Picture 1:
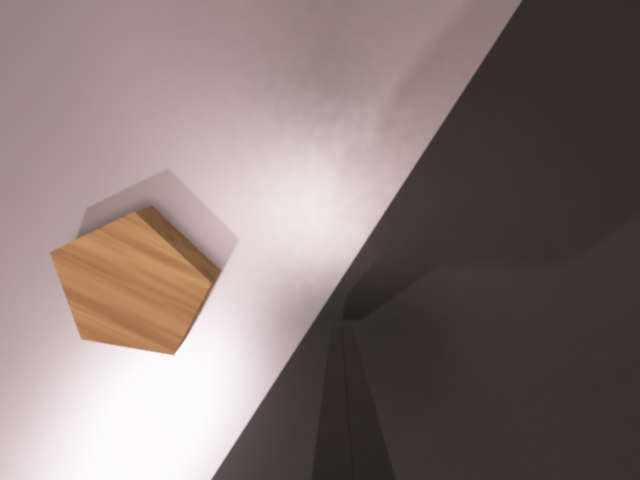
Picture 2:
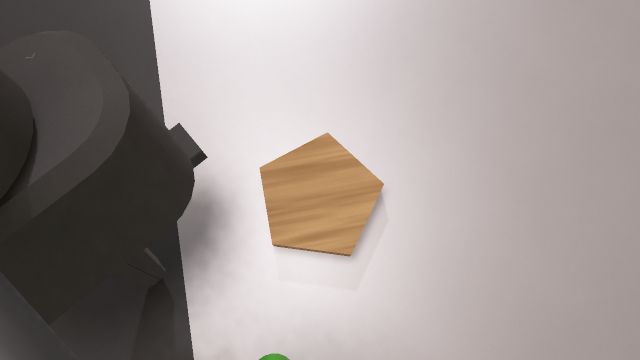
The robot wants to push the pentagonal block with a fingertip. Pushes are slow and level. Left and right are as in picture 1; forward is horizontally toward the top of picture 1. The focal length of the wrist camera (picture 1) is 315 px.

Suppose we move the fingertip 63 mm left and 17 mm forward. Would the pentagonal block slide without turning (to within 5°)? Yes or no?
Yes

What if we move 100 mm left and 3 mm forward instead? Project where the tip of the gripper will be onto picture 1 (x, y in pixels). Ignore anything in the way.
(92, 327)

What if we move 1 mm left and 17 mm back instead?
(337, 368)

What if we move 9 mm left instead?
(319, 333)
